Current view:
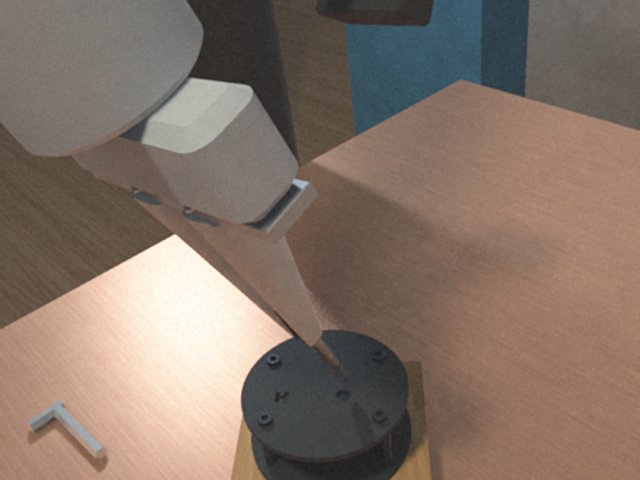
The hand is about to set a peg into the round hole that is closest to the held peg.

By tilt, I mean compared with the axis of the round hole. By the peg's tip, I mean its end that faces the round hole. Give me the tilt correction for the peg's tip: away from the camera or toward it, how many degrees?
Toward the camera, 6°
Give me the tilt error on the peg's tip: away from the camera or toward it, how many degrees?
Away from the camera, 6°
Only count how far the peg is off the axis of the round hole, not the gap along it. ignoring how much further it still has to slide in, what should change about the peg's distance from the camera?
make it closer
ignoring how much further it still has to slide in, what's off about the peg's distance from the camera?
it's too far
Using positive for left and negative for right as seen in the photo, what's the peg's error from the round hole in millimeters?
-1.6 mm
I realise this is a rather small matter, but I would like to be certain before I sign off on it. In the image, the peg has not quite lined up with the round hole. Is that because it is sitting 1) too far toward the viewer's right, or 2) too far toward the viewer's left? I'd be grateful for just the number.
1
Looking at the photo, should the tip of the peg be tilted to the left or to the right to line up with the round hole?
To the left.
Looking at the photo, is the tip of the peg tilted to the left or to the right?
To the right.
